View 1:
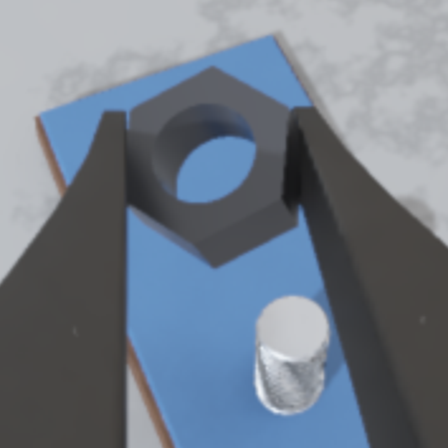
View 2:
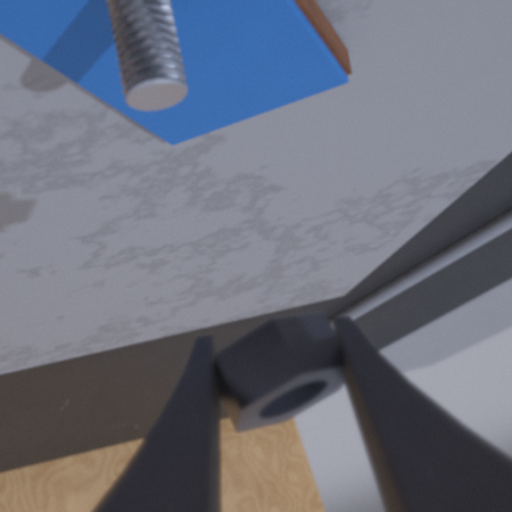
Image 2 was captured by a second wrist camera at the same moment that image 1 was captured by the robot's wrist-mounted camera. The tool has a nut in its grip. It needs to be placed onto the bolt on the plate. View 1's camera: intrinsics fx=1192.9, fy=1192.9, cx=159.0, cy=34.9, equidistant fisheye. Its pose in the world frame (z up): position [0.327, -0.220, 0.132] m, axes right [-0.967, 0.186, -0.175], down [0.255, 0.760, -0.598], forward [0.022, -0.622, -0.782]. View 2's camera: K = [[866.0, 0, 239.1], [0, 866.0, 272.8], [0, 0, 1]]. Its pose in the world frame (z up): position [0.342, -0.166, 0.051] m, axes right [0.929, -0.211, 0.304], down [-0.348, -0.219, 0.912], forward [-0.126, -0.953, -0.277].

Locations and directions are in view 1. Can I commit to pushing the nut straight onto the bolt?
Not yet. Swing the nut's back end 13° to the right and 12° away from the viewer, pivoting on its leading end. Shift the nut 8 mm to the right and 4 mm away from the viewer. Then push it straight on.
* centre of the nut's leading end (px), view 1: (224, 183)
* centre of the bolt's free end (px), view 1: (293, 326)
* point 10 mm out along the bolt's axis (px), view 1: (295, 292)
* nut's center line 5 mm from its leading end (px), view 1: (212, 165)
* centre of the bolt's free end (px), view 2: (156, 97)
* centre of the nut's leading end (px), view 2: (266, 345)
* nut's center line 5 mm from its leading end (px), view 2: (282, 376)
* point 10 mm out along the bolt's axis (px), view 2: (168, 157)
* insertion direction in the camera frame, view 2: [-0.19, -0.95, 0.24]
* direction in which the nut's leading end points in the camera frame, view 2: [-0.41, -0.82, 0.41]
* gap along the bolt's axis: 41 mm
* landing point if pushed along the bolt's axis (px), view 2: (210, 76)
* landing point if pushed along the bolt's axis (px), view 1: (229, 351)

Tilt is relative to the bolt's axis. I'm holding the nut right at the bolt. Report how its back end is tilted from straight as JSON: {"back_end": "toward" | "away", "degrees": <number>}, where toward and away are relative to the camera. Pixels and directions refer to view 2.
{"back_end": "toward", "degrees": 11}

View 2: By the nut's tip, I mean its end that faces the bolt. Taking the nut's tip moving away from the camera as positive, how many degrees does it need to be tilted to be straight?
-11°
